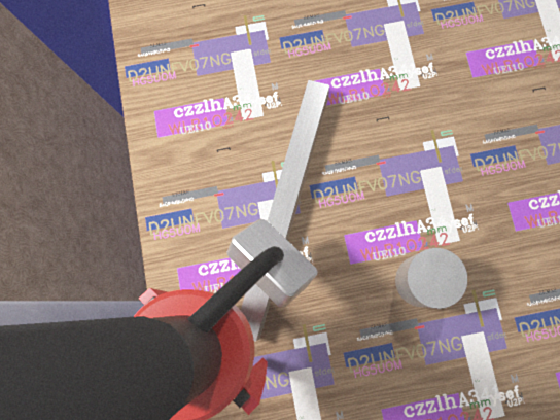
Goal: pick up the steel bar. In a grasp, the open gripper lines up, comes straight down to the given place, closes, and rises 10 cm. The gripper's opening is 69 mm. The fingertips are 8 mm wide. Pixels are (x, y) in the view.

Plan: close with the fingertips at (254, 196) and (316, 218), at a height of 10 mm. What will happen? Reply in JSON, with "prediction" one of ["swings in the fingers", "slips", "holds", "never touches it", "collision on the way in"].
{"prediction": "holds"}
